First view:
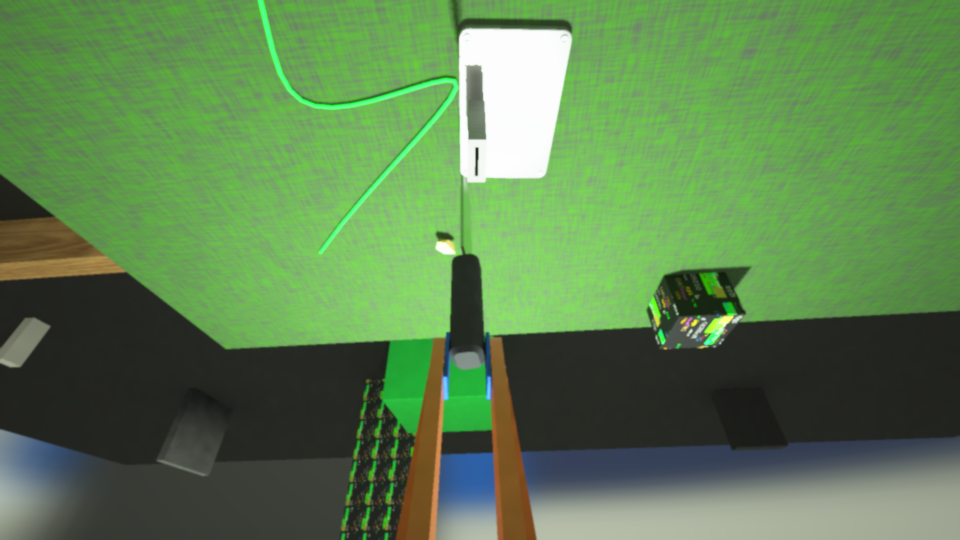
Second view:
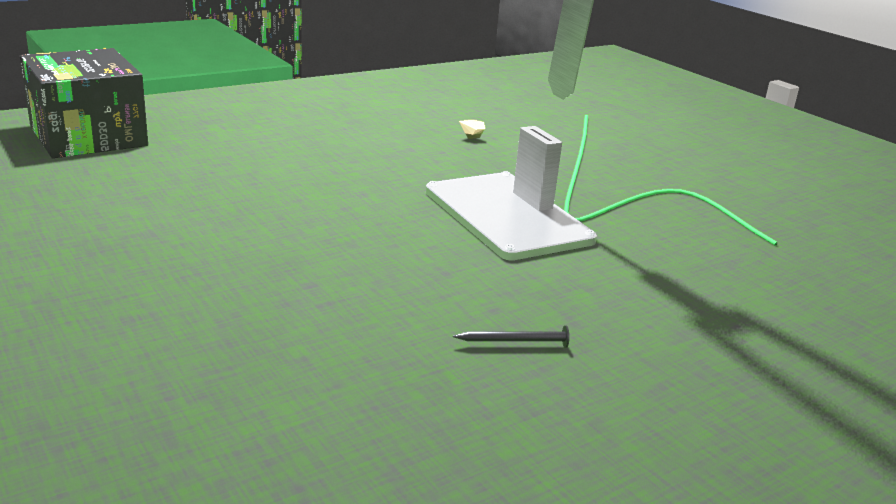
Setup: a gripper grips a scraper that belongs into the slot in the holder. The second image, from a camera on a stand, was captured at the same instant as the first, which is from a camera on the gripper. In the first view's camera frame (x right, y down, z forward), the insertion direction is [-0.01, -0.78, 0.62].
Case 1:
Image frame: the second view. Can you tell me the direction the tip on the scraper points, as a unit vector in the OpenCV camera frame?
[-0.12, 0.82, 0.55]
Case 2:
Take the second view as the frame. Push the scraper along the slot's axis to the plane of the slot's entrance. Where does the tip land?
[553, 135]
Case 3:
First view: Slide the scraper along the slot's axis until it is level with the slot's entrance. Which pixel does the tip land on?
[466, 156]
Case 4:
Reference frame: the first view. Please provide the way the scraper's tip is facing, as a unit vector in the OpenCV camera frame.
[-0.02, -0.70, 0.72]
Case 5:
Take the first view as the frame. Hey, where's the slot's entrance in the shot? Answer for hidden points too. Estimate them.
[476, 162]
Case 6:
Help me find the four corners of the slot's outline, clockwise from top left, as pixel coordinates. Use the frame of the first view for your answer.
[475, 146], [479, 146], [478, 176], [474, 176]
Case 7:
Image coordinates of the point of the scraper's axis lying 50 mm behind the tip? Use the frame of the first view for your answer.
[466, 233]
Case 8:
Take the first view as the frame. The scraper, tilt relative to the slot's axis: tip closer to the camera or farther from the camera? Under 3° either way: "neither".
farther
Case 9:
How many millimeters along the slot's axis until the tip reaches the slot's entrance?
28 mm
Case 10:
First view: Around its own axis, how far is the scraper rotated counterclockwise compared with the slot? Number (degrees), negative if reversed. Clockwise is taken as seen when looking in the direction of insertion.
12
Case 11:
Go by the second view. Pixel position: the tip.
[558, 96]
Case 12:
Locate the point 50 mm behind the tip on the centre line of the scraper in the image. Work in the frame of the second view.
[573, 26]
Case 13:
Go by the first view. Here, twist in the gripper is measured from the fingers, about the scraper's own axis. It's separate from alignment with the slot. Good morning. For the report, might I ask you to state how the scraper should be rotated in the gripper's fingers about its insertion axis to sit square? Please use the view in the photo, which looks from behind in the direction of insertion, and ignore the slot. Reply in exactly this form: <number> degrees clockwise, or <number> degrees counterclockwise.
12 degrees clockwise
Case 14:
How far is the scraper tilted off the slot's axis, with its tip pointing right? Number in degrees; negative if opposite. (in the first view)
-1
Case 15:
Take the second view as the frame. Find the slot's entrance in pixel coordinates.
[541, 134]
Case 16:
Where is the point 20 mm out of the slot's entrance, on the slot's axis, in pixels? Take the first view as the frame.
[477, 180]
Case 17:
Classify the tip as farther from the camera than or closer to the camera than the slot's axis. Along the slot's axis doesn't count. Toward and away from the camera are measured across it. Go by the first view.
closer
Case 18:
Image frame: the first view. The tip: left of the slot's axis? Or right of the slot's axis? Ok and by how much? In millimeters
left, 7 mm
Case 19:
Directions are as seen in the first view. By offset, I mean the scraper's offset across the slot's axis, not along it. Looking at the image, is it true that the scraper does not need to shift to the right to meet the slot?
No
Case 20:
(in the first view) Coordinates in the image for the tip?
[465, 183]
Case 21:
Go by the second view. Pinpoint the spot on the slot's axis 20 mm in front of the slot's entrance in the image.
[544, 107]
